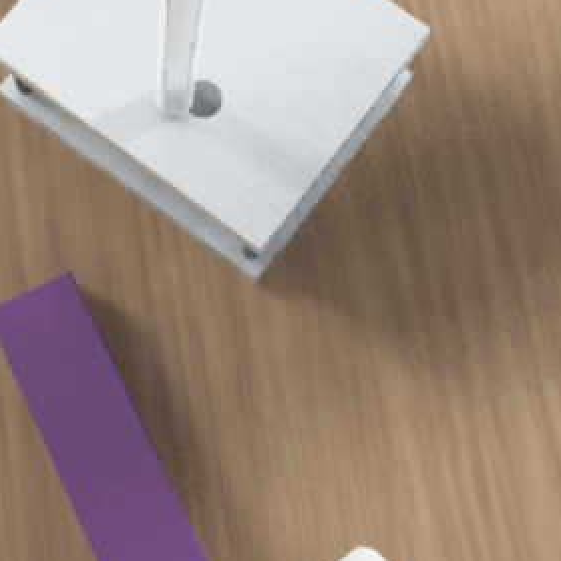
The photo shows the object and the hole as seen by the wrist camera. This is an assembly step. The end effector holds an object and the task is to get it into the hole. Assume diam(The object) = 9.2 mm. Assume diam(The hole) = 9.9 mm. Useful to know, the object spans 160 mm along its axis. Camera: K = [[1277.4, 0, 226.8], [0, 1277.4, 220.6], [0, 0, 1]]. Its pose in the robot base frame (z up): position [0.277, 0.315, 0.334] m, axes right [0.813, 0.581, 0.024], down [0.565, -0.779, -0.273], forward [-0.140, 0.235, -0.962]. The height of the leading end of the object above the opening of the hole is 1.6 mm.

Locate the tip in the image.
[174, 98]

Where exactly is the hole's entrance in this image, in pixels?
[203, 98]

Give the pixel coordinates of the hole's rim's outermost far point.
[202, 80]

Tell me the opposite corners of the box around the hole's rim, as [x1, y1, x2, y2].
[183, 80, 222, 117]

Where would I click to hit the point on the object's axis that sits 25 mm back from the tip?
[177, 63]

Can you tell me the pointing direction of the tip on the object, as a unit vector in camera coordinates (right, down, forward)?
[-0.07, 0.22, 0.97]

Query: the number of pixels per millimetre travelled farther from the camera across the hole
3.8

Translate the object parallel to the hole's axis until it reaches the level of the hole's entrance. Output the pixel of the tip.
[174, 100]

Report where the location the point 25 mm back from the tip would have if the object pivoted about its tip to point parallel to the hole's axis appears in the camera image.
[172, 58]

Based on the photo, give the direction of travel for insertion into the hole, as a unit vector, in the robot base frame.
[0.00, 0.00, -1.00]

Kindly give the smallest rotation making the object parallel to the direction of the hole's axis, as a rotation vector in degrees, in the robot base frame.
[-1, -4, 0]

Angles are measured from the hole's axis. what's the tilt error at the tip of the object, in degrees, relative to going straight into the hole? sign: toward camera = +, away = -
-3°

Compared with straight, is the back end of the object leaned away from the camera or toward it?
Toward the camera

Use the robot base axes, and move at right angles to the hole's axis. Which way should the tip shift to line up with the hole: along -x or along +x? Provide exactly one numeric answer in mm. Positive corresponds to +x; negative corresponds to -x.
5.5

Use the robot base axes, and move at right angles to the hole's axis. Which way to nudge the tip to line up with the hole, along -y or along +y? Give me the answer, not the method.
+y

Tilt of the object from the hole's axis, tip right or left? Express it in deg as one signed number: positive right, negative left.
-3
